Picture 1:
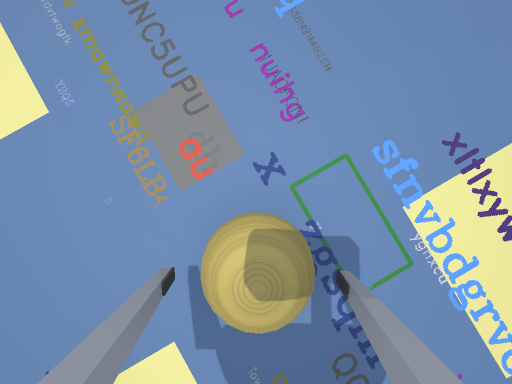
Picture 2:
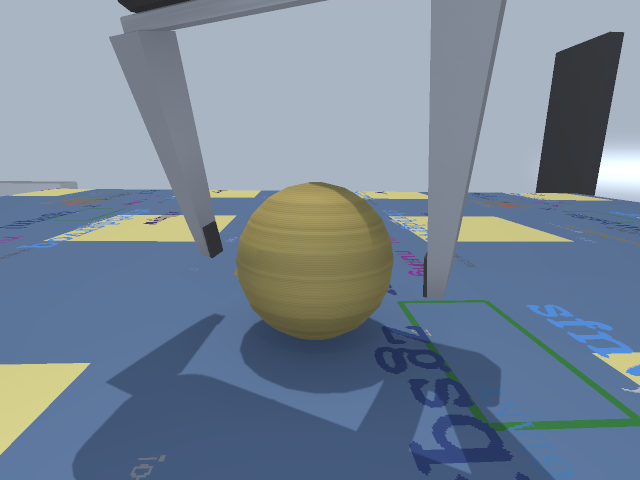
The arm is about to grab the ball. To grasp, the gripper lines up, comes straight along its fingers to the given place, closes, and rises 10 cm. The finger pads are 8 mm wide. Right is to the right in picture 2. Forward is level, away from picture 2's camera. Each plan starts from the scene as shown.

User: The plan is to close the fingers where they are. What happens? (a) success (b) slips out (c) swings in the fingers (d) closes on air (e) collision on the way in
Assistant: a

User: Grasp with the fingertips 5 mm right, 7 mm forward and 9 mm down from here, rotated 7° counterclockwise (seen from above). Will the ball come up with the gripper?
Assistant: Yes
